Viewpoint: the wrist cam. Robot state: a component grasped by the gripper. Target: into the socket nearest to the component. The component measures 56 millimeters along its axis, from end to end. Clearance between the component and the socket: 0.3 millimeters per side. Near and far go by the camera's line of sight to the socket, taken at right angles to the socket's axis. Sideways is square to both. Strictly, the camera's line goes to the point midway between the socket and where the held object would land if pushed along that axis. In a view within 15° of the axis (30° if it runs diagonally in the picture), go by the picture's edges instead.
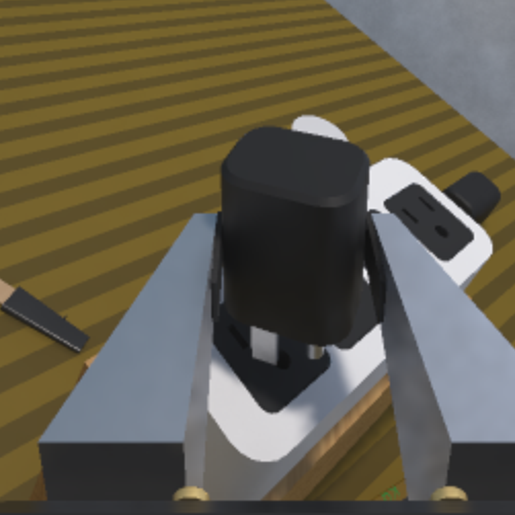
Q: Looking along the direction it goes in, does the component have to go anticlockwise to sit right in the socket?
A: No
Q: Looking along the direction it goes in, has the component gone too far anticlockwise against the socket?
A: Yes
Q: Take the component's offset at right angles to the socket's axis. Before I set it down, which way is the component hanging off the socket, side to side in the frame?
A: Right
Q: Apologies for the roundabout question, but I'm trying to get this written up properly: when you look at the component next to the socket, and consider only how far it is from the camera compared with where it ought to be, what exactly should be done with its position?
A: Move it farther from the camera
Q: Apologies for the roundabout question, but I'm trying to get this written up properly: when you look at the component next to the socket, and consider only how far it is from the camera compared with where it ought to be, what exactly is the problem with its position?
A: It's too close to the camera
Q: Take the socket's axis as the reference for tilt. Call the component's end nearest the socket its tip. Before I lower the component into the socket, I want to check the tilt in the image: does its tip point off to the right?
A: Yes
